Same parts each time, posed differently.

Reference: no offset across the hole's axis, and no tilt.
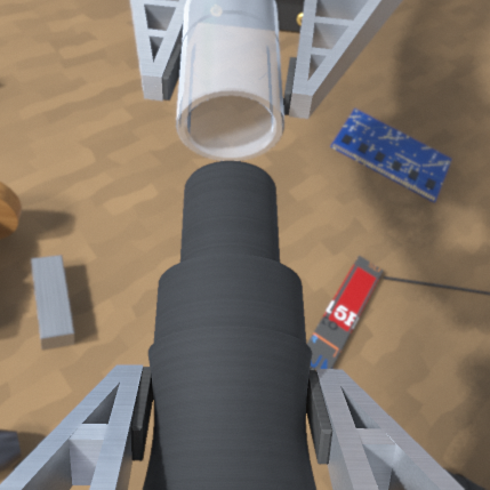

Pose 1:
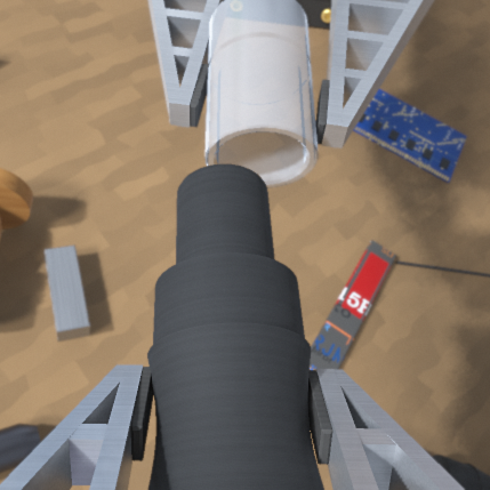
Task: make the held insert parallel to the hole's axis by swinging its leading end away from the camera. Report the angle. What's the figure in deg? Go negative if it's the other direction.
-7
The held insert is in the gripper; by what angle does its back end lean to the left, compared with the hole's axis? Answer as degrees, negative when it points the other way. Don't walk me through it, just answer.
-3
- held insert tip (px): [222, 191]
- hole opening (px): [261, 160]

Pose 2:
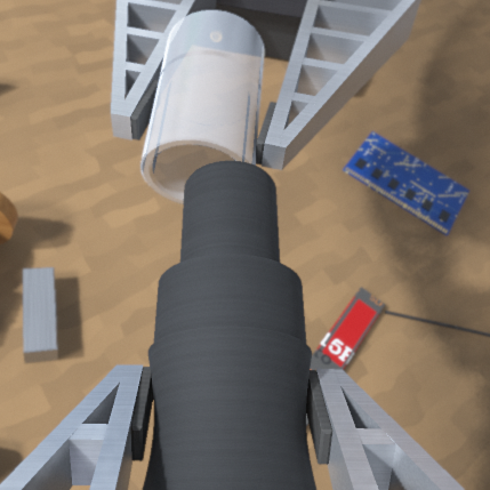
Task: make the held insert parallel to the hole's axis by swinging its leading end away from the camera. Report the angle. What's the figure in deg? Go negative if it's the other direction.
0
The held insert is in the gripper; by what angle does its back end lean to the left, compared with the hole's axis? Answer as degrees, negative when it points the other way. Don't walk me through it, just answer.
-5
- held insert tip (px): [230, 187]
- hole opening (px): [197, 176]

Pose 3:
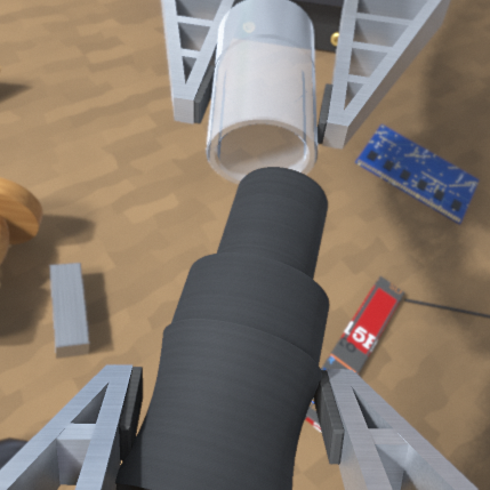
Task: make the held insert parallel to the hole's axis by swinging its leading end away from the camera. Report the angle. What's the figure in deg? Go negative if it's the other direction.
-2
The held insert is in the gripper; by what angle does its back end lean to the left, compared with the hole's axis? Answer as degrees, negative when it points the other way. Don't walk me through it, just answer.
12
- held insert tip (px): [283, 195]
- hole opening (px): [261, 156]

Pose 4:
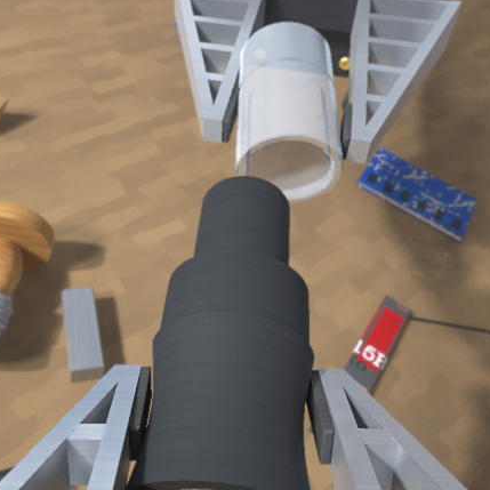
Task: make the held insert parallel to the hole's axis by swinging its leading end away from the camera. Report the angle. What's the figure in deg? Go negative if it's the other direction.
-6
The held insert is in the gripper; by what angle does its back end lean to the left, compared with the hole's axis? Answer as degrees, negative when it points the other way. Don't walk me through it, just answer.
3
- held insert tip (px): [246, 206]
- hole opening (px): [289, 171]

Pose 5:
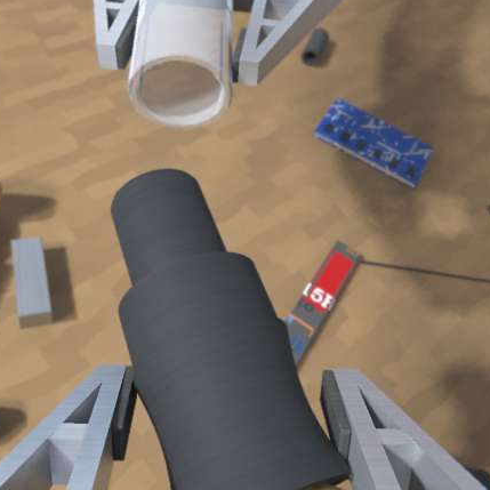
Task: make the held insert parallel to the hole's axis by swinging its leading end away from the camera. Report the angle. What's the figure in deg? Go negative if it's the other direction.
-4
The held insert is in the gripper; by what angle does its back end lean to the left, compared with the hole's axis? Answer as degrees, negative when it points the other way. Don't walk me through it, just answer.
-20
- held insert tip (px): [155, 198]
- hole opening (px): [180, 94]

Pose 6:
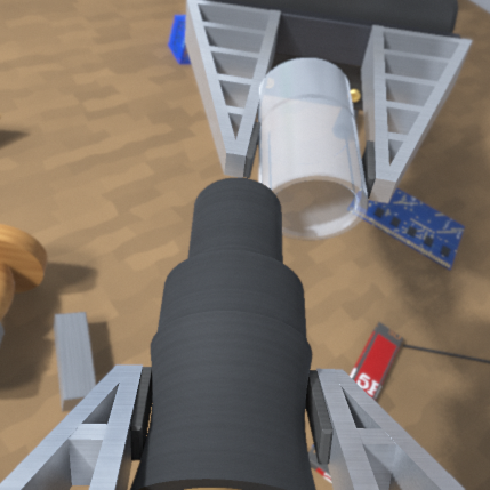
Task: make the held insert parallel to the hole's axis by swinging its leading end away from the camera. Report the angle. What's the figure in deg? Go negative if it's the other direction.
-6
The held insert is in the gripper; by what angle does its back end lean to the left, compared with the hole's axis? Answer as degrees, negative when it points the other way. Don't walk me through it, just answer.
1
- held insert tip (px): [237, 207]
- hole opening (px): [313, 210]

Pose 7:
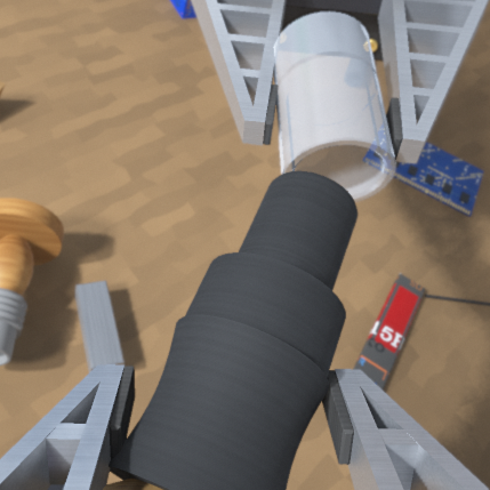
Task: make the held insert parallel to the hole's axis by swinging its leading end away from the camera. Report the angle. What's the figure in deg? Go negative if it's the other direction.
-6
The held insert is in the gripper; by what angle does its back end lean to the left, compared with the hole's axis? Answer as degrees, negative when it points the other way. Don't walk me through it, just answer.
22
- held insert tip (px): [313, 201]
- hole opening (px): [338, 175]
